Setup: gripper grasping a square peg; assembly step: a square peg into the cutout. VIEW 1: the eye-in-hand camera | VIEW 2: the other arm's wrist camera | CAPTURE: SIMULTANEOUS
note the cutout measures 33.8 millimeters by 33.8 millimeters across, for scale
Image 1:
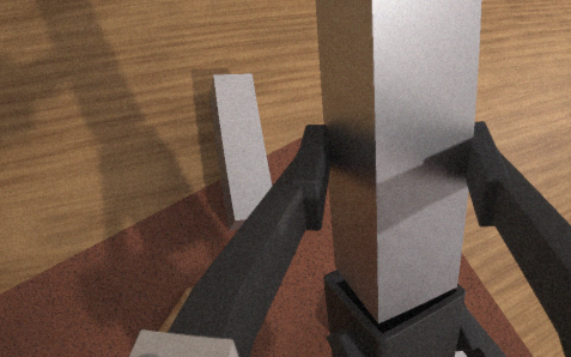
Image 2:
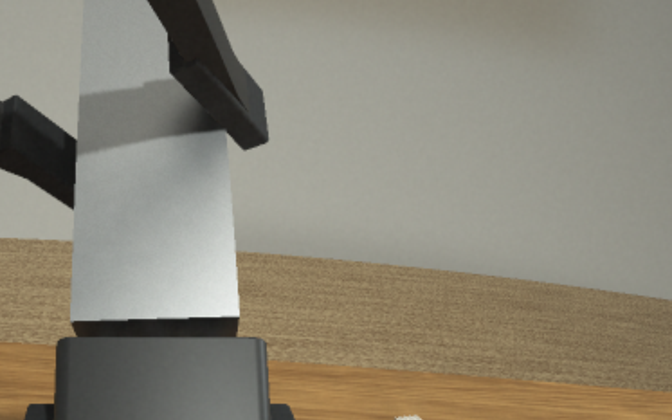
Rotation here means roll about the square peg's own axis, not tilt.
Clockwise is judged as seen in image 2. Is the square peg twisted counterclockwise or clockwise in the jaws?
clockwise
